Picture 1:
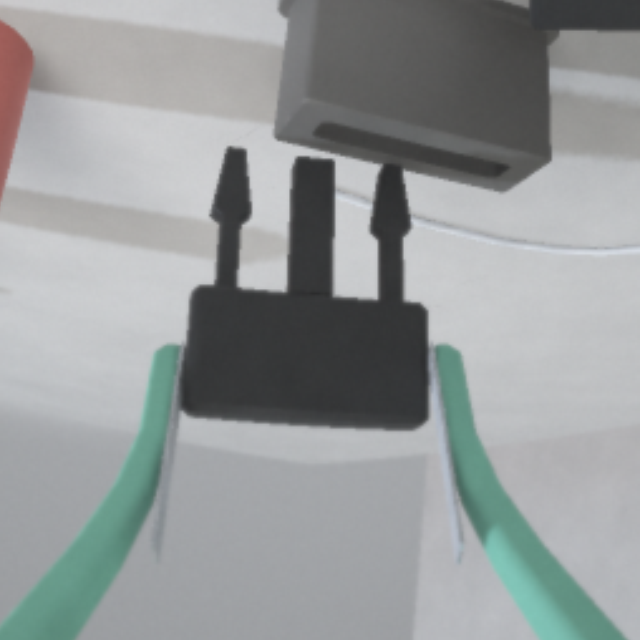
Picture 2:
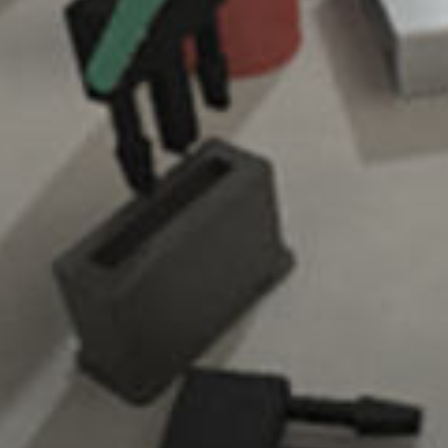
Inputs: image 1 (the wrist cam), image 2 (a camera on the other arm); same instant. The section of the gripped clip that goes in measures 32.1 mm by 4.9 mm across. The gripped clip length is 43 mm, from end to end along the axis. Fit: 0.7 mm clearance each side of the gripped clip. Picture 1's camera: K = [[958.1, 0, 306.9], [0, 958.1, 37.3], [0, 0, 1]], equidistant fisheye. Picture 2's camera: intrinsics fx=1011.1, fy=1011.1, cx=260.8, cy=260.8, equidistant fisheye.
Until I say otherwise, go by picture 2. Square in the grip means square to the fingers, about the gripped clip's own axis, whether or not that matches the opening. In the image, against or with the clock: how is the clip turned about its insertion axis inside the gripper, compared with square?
with the clock
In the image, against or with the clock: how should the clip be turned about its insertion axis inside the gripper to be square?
against the clock
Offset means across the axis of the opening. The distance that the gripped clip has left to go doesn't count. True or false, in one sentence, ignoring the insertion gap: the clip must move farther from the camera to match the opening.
False, it must not move farther from the camera.
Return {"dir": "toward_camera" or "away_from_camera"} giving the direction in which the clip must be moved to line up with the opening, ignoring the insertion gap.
{"dir": "toward_camera"}
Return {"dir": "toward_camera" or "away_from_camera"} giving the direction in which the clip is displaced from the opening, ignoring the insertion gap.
{"dir": "away_from_camera"}
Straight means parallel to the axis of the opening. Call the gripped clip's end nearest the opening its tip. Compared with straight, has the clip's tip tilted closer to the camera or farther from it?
Farther from the camera.
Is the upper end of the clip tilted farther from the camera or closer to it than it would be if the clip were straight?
closer
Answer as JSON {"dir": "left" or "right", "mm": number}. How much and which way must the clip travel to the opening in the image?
{"dir": "left", "mm": 6}
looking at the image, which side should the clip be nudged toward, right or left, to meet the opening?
left
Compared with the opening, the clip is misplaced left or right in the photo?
Right
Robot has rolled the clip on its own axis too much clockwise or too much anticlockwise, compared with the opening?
anticlockwise
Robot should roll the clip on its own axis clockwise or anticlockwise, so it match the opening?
clockwise
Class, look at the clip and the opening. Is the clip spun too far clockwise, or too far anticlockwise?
anticlockwise
